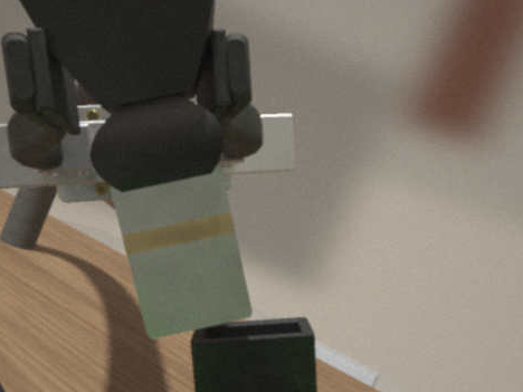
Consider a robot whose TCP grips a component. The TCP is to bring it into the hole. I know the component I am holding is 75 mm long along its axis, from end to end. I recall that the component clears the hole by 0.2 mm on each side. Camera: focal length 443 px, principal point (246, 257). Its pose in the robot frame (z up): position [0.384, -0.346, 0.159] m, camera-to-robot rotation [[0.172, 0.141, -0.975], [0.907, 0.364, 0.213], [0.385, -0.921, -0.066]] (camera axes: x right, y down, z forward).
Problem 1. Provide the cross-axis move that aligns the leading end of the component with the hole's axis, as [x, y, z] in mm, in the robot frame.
[-4.6, 7.4, 3.8]
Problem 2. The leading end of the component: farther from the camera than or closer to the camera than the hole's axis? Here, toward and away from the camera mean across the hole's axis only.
Closer
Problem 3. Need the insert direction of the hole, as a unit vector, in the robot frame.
[0.00, 0.45, -0.89]
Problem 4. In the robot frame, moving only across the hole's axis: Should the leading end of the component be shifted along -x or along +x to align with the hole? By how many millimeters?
-x, 4.6 mm
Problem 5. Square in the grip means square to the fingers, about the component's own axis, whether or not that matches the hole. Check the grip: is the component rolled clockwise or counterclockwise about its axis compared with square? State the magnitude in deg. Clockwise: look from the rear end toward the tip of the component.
Clockwise, 8.9 degrees
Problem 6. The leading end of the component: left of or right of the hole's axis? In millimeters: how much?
Left, 7.8 mm
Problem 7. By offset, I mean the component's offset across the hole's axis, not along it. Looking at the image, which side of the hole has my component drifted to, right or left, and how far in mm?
Left, 7.8 mm
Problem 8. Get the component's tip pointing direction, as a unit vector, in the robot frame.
[0.03, 0.57, -0.82]
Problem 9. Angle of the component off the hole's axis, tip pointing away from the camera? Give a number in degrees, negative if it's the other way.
-0.7
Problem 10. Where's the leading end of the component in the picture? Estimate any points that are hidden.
(202, 322)
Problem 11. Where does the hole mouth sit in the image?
(251, 329)
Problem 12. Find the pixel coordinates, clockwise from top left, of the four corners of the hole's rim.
(205, 326), (297, 320), (302, 332), (202, 338)
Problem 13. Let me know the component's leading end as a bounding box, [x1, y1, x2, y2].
[151, 307, 250, 339]
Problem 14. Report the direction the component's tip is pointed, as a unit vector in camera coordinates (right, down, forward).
[0.21, 0.97, 0.15]
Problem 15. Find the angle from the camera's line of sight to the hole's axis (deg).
71.9 degrees
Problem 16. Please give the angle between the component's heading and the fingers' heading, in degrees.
88.1 degrees
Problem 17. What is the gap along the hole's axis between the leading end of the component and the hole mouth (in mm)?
3.5 mm
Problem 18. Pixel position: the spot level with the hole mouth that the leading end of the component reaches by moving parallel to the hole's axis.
(204, 344)
